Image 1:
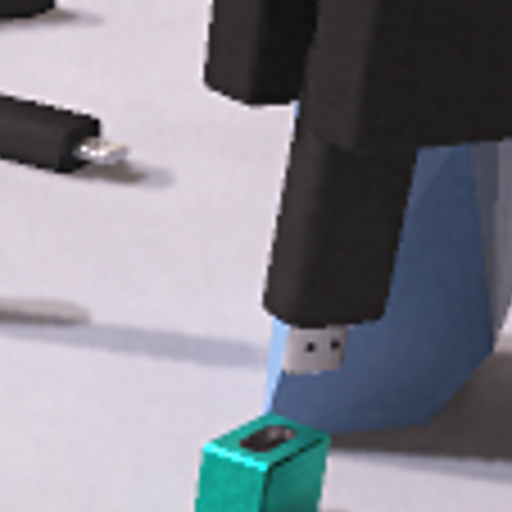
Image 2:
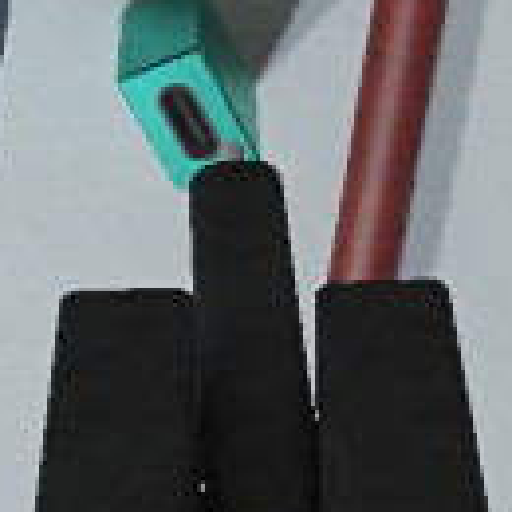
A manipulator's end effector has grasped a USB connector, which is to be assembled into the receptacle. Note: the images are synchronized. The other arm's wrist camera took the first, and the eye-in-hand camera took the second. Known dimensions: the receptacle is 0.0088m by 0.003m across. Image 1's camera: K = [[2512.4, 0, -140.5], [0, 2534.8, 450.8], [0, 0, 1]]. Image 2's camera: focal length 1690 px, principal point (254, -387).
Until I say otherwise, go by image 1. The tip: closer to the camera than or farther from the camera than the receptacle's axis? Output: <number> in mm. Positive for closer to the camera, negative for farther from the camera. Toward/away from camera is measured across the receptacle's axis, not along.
2
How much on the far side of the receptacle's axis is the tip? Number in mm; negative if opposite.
-2
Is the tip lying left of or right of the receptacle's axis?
Right
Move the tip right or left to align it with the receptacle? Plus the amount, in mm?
4 mm left
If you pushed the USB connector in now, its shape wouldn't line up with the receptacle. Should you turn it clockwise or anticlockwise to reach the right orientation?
Turn it anticlockwise.
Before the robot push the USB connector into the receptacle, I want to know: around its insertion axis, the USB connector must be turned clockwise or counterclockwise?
Counterclockwise
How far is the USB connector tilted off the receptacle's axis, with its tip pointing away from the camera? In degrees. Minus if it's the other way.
1
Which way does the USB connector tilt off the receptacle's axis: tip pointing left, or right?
Left
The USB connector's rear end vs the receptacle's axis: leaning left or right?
Right
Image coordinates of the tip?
(311, 368)
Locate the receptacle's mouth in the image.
(267, 438)
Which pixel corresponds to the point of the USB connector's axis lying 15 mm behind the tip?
(335, 247)
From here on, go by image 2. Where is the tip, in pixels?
(231, 175)
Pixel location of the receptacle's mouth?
(189, 122)
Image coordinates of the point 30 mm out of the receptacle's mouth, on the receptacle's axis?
(188, 343)
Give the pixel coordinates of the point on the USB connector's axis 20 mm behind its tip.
(246, 327)
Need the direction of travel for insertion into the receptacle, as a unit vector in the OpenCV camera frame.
[-0.04, -0.33, 0.94]
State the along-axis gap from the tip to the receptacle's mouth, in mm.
10
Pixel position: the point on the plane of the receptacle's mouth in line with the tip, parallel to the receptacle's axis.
(229, 108)
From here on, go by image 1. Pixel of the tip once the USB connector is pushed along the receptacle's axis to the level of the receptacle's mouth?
(298, 450)
